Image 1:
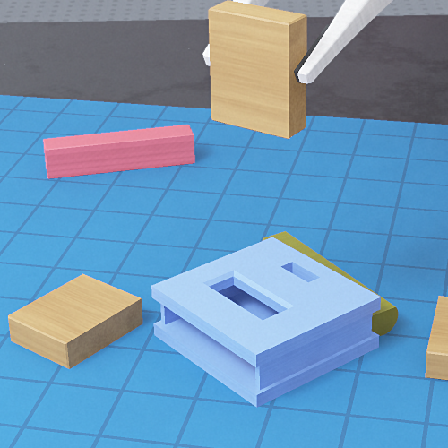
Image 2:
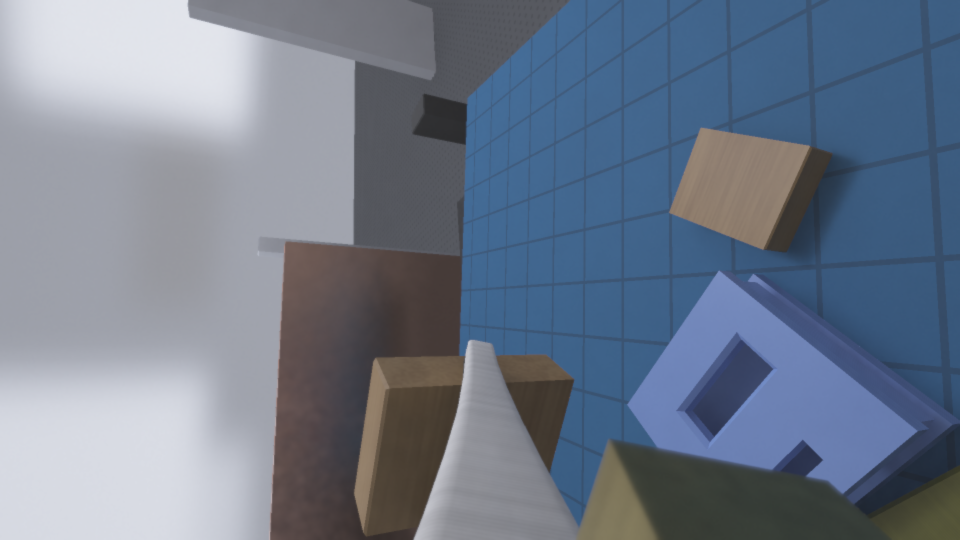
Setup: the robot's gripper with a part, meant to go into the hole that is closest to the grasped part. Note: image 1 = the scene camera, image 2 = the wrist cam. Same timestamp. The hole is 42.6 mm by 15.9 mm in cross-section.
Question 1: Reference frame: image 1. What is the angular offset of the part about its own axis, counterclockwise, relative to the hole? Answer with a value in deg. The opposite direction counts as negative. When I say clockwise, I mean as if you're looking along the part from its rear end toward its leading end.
17.6

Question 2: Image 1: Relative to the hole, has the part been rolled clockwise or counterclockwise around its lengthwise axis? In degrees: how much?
17.6° counterclockwise

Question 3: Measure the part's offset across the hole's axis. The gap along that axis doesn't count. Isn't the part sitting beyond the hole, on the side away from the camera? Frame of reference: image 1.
Yes

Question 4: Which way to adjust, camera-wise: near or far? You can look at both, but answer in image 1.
Near.
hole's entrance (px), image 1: [247, 294]
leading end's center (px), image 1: [258, 124]
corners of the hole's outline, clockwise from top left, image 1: [208, 283], [233, 272], [288, 305], [263, 317]
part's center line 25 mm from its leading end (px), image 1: [257, 73]
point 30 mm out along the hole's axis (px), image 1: [246, 240]
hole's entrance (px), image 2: [721, 392]
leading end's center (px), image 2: [545, 428]
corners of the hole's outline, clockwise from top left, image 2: [737, 339], [770, 369], [706, 442], [681, 411]
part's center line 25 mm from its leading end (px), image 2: [471, 435]
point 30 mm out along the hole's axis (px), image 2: [667, 396]
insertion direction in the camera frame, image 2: [0.90, 0.06, 0.44]
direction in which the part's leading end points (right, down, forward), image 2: [0.90, 0.06, 0.44]
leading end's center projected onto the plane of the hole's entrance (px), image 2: [734, 408]
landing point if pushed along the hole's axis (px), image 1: [260, 289]

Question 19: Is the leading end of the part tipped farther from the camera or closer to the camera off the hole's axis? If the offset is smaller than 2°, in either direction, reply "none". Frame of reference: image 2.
none
